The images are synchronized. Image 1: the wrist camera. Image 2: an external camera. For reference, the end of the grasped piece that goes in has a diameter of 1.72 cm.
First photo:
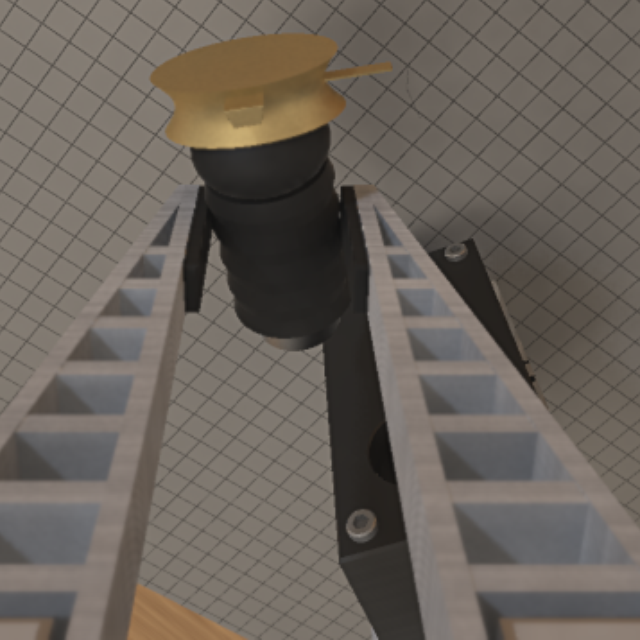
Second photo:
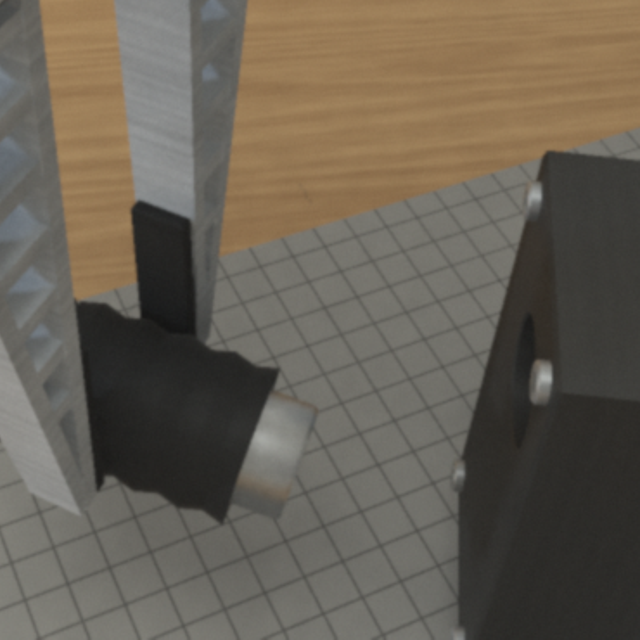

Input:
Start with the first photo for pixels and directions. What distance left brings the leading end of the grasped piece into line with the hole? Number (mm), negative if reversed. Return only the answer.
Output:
-10.9
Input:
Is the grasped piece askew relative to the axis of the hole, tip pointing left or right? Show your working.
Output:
Tip at (299, 319)
50 mm back along its center line: (253, 108)
If it were straight, that would be at (198, 105)
The difference has a component of 49.5 px right
At about 5.78 px/mm, that's 49.5 / 5.78 = 8.6 mm
Its tail end leans asin(8.6 / 50) = 10° that way, so its tip points left
So: Left
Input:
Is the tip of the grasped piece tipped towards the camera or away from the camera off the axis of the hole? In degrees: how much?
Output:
Away, 10 deg
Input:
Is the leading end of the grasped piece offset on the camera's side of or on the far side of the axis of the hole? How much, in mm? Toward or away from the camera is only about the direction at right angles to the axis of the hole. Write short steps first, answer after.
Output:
The first photo: tip at (299, 319), hole at (414, 442)
The second photo: tip at (299, 463), hole at (521, 380)
Let g be the gap along the axis, d the offset away from the first photo's camera, and s the offset to the right in the first photo
s ≈ -10.9 mm
In the first photo it looks 29.2 mm out along the axis: 0.71 g + 0.71 d + 0.03 s = 29.2
In the second photo it looks 30.5 mm out along the axis: 0.99 g + 0.1 d + 0.12 s = 30.5
Solving: g = 31.1 mm, d = 10.5 mm
So: Far side, 10.5 mm
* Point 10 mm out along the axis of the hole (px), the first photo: (398, 407)
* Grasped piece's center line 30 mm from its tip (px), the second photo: (106, 390)
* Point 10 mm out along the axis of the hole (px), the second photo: (454, 373)
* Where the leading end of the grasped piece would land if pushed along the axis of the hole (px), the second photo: (514, 487)
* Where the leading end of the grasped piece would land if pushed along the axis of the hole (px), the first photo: (351, 430)
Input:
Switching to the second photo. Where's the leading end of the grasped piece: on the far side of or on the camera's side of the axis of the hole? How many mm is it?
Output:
Camera's side, 0.8 mm
